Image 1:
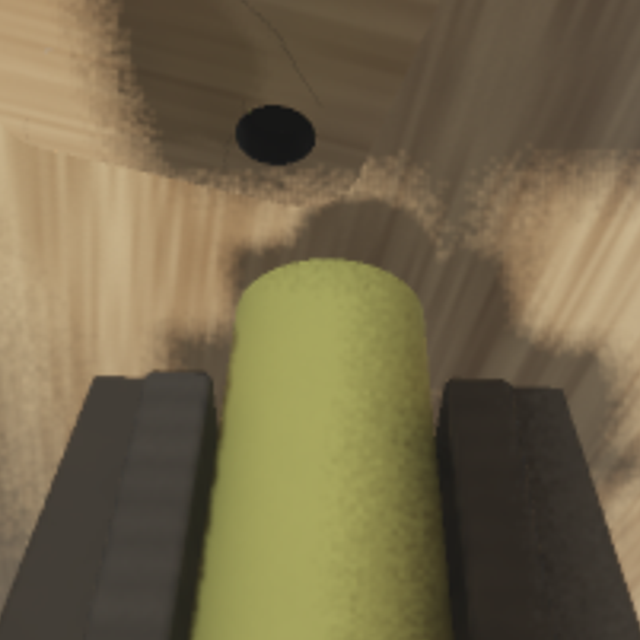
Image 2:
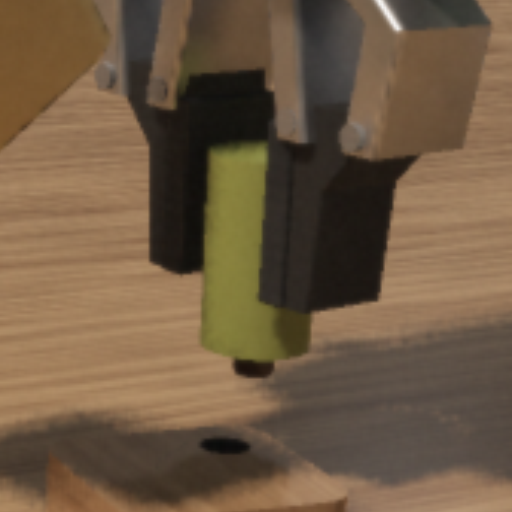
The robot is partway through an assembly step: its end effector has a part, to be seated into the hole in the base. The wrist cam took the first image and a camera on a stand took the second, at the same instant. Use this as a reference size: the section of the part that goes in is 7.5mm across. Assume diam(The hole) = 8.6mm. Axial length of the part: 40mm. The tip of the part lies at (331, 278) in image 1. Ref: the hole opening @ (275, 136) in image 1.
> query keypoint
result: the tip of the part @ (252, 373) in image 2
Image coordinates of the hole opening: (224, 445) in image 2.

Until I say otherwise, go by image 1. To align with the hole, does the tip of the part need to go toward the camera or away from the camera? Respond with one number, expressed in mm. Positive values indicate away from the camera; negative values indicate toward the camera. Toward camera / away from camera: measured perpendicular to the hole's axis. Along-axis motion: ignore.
-11.6
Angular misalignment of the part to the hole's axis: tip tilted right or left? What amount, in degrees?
0°
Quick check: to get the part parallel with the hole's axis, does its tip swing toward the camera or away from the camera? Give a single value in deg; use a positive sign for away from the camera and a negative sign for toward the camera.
0
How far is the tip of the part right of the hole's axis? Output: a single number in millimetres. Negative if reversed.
7.3
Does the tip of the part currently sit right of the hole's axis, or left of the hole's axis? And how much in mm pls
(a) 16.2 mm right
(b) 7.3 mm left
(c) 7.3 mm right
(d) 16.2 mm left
c
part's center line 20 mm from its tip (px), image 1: (325, 468)
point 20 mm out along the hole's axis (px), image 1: (257, 288)
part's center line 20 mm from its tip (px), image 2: (259, 264)
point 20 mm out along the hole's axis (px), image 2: (231, 335)
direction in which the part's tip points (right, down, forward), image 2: [-0.06, 0.95, 0.31]
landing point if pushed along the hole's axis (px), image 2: (249, 424)
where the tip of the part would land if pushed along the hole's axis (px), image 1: (332, 211)
